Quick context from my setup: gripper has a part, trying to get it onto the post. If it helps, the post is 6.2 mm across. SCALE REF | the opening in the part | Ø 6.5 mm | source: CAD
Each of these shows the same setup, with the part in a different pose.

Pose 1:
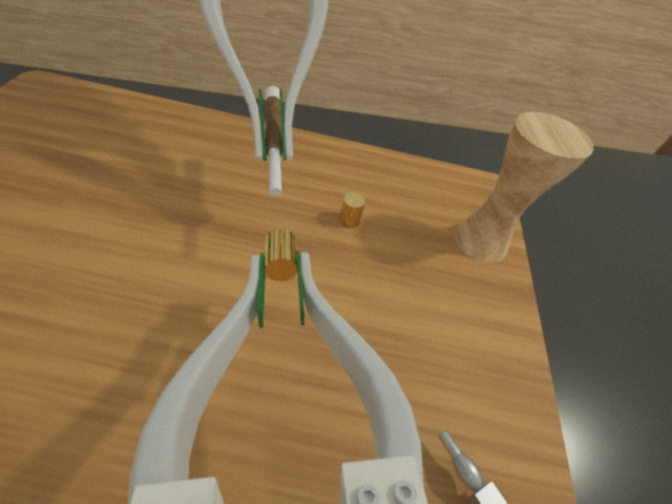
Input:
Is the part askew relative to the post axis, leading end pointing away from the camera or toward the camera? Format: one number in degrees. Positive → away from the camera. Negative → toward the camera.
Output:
14
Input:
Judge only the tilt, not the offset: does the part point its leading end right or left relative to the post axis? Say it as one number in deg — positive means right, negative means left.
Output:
1
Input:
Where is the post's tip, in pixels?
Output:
(275, 192)
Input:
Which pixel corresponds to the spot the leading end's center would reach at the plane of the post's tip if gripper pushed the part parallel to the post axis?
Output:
(279, 192)
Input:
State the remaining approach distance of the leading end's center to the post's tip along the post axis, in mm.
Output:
31 mm

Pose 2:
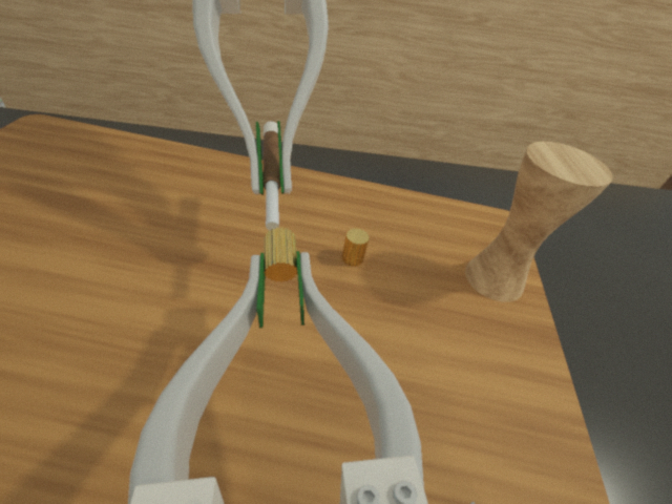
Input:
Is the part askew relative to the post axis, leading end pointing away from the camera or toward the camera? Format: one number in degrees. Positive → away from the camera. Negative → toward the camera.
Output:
-2
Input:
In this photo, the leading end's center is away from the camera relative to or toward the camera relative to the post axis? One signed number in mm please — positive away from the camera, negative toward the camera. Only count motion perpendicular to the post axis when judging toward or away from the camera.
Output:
0
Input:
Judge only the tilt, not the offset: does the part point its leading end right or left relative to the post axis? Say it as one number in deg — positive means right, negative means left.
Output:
0
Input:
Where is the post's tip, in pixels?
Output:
(272, 226)
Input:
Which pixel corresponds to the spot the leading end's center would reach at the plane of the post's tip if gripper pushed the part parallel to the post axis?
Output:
(279, 227)
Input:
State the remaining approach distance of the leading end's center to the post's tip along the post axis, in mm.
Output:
7 mm

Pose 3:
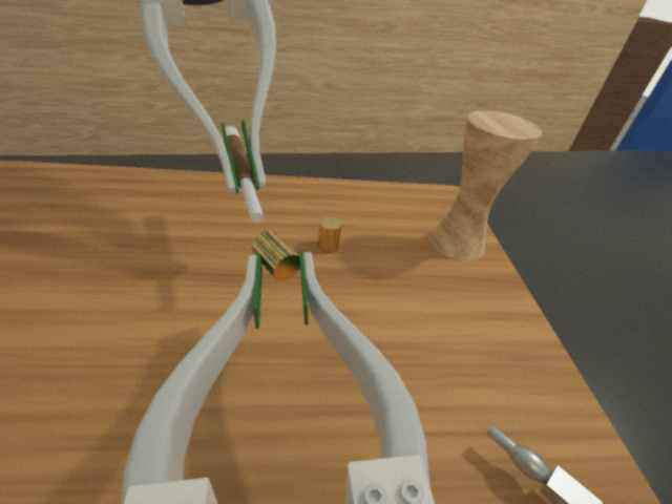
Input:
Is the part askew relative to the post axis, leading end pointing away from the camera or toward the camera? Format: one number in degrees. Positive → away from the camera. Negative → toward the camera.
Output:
2
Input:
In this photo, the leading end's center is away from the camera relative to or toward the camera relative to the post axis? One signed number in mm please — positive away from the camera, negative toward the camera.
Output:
2
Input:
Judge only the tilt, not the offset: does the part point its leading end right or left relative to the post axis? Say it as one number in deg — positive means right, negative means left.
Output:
-18
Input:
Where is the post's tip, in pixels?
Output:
(257, 217)
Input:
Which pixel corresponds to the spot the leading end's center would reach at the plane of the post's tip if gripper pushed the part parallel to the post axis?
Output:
(257, 220)
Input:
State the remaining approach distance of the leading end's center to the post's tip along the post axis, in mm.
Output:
18 mm
